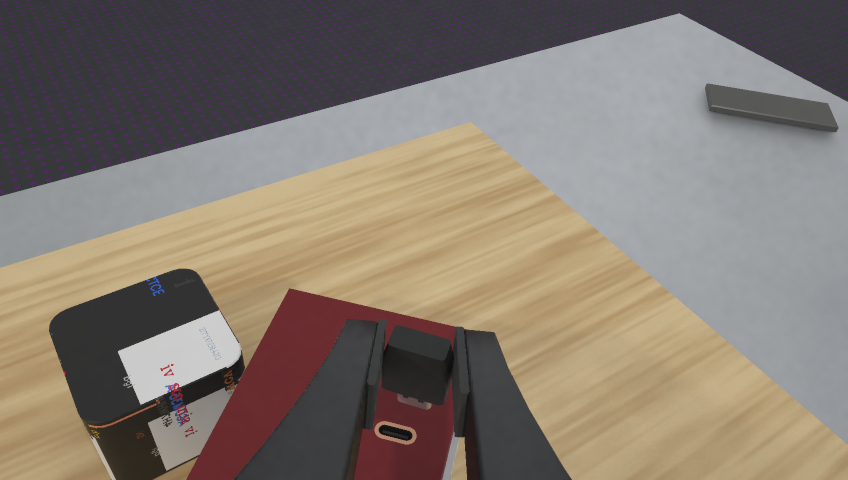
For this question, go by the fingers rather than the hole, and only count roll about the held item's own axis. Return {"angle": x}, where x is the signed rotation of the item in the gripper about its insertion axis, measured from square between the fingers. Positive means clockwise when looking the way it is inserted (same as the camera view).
{"angle": 14}

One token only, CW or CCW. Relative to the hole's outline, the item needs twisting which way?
CCW

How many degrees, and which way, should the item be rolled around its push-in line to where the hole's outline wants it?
3° counterclockwise.

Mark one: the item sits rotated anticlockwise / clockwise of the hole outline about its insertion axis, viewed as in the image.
clockwise

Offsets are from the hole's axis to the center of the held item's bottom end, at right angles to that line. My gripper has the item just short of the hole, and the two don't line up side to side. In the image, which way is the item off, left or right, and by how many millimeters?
Right, 3.9 mm

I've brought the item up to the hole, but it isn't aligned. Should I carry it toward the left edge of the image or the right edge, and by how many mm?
The left edge, 3.9 mm

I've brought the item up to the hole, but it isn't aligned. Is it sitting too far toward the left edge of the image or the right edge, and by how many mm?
The right edge, 3.9 mm

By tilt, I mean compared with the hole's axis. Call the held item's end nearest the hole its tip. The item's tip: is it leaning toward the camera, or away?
away

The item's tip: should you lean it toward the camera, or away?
toward
